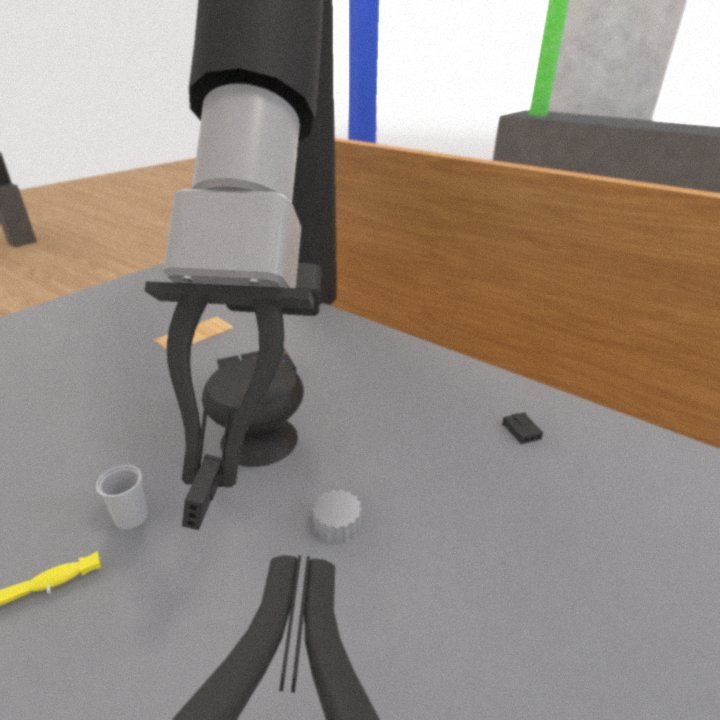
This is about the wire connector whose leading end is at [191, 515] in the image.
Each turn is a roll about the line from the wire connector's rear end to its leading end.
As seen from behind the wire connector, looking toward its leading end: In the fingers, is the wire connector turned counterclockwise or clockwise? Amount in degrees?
counterclockwise, 15°
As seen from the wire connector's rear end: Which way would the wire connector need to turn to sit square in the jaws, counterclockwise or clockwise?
clockwise
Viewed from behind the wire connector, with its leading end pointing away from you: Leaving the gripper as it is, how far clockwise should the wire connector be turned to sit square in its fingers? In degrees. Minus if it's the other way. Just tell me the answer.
15
